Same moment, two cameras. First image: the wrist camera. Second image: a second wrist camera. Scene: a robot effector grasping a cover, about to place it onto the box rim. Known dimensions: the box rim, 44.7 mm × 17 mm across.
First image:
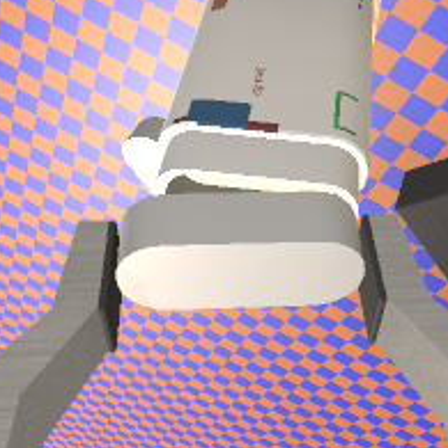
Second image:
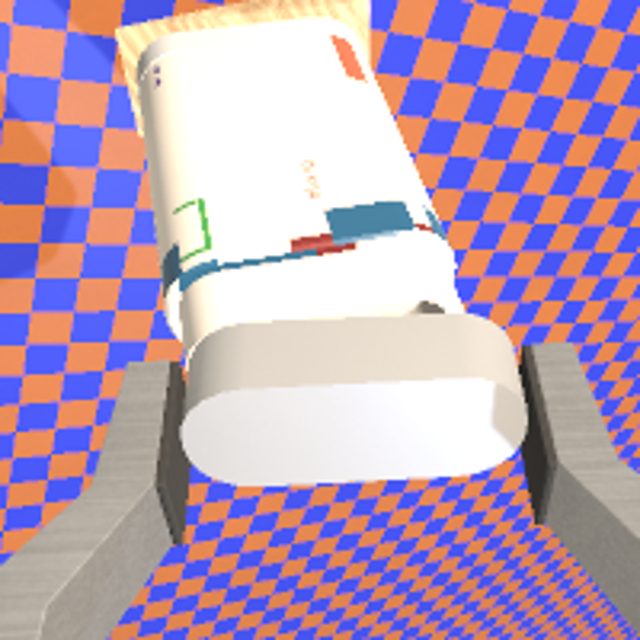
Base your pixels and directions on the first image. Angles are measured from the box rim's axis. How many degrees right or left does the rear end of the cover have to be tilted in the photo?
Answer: 10° left.
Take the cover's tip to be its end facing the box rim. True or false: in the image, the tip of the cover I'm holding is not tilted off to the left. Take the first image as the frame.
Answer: False
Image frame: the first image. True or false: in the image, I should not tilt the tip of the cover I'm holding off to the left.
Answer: True
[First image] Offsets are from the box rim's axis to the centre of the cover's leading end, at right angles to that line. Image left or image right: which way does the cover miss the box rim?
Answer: Image left
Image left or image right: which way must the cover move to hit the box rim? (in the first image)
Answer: Image right
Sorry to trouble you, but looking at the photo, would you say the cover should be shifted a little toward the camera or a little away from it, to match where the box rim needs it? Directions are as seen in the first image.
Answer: toward
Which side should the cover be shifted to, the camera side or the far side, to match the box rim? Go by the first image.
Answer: The camera side, 1 mm.
